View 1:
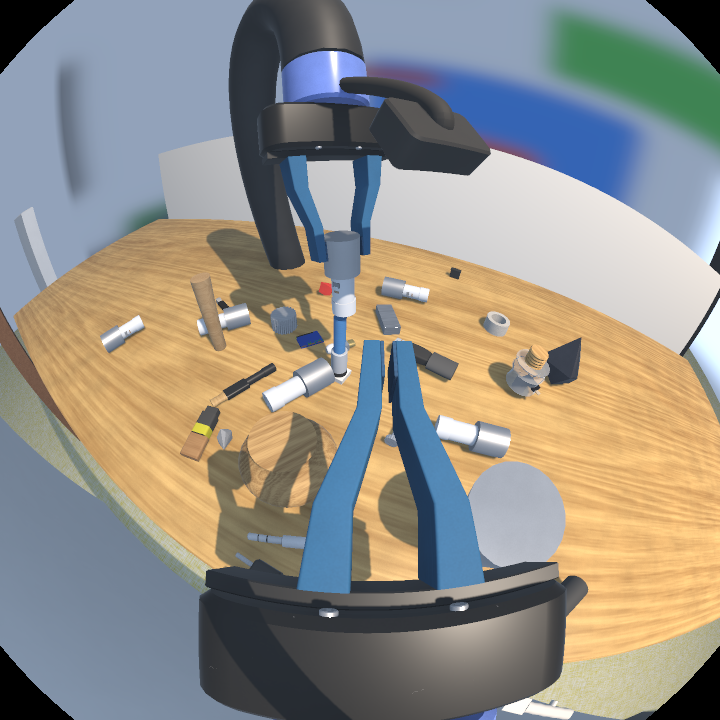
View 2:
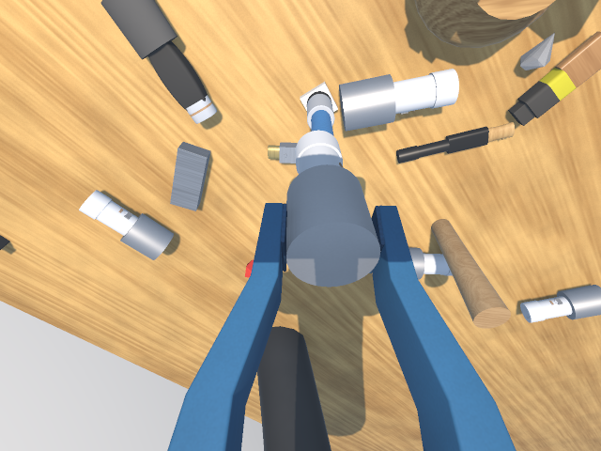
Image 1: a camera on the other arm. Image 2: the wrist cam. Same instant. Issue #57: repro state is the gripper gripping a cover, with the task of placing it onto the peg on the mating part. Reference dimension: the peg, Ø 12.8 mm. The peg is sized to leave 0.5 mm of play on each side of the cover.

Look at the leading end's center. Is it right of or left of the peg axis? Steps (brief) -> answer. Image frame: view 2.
Leading end at (317, 151), peg at (323, 147)
Gap along the axis ≈ 6.9 mm
Pushed straight on, it lands at (317, 145)
Its miss has a component of 6.5 px left
Scale that way ≈ 1.87 px/mm
Offset = 6.5 / 1.87 = 3.5 mm
Final answer: left
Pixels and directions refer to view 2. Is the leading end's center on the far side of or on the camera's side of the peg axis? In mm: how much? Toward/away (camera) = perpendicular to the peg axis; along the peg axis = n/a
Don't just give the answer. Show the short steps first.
View 2: leading end at (317, 151), peg at (323, 147)
View 1: leading end at (344, 310), peg at (340, 317)
Let g be the gap along the axis, d the offset away from view 2's camera, and s the offset to the right in view 2
s ≈ -3.5 mm
In view 2 it looks 1.4 mm out along the axis: 0.4 g + 0.92 d + 0.02 s = 1.4
In view 1 it looks 6.0 mm out along the axis: 0.81 g + 0.48 d - 0.33 s = 6.0
Solving: g = 6.8 mm, d = -1.4 mm
Final answer: camera's side, 1.4 mm
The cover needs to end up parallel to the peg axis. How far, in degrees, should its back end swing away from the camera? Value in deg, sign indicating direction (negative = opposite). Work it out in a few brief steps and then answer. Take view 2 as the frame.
Leading end at (317, 151)
50 mm back along its center line: (326, 211)
If it were straight, that would be at (320, 204)
The difference has a component of 7.1 px away from the camera
At about 2.1 px/mm, that's 7.1 / 2.1 = 3.4 mm
Its back end leans asin(3.4 / 50) = 4° that way, so its leading end points towards the camera
Final answer: -4
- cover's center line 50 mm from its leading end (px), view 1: (342, 262)
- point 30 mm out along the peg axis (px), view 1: (340, 290)
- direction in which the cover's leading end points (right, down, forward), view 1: [0.01, 0.74, 0.68]
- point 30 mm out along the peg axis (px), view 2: (326, 174)
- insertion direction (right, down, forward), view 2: [0.02, -0.61, 0.79]
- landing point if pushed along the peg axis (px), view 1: (343, 316)
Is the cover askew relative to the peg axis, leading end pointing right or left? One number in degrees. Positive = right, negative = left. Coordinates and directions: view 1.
4
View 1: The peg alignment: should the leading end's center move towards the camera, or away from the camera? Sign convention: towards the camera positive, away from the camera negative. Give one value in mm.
0.8
